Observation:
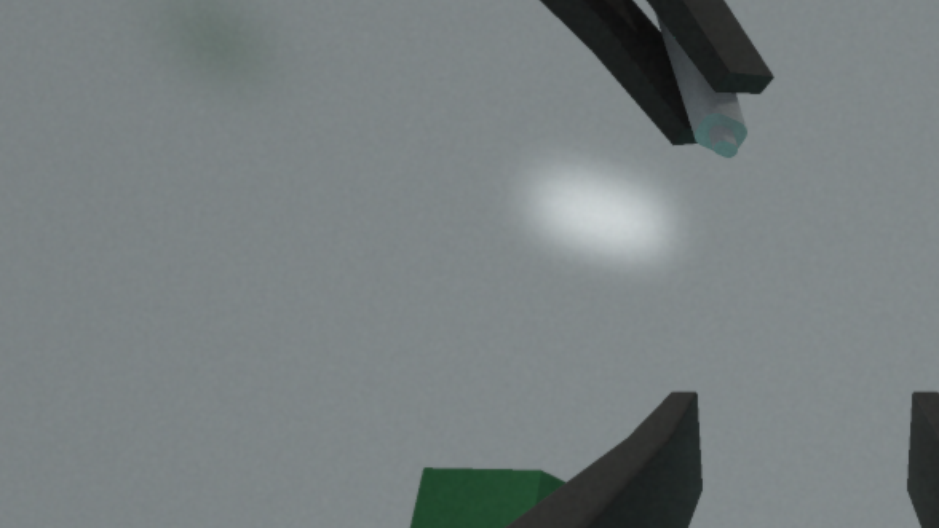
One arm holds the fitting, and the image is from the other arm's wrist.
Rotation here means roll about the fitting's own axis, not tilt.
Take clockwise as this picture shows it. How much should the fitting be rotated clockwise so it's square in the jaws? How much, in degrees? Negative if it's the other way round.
7
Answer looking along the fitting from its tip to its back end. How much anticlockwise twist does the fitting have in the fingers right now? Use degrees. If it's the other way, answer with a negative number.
7
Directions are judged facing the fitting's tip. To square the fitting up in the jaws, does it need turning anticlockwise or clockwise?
Clockwise
